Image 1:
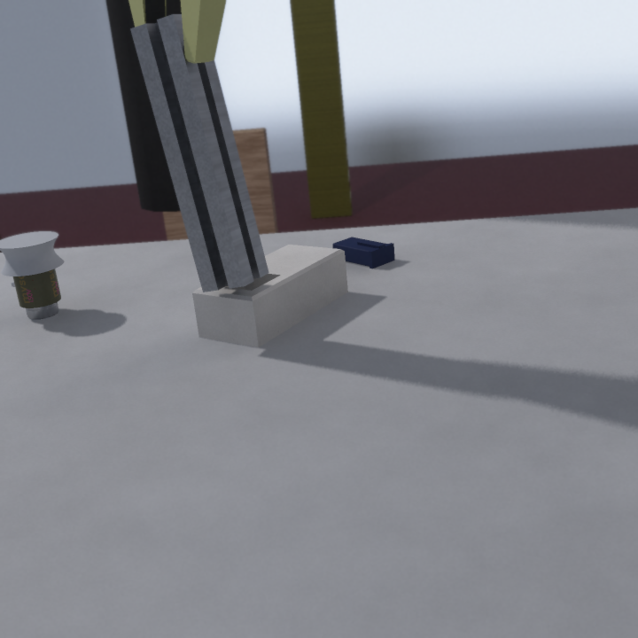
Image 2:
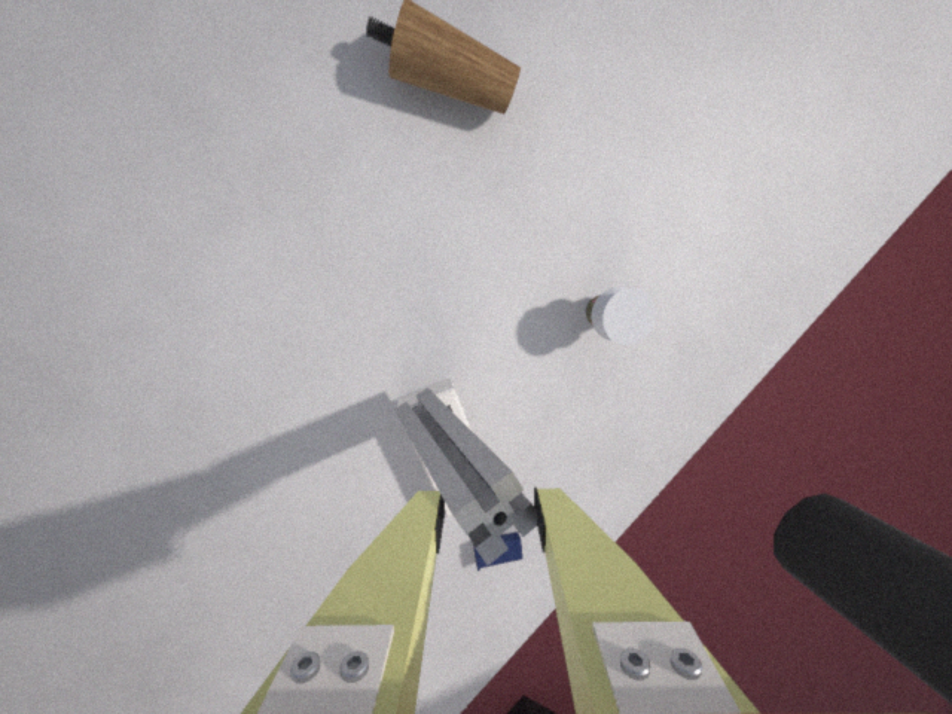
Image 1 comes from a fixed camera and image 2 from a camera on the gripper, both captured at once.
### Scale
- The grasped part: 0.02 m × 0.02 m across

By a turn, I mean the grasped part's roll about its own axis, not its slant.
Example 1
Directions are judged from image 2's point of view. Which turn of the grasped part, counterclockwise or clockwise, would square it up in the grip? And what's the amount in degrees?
clockwise, 28°
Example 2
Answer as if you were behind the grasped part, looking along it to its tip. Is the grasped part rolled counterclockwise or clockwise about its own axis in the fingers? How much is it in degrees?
counterclockwise, 28°
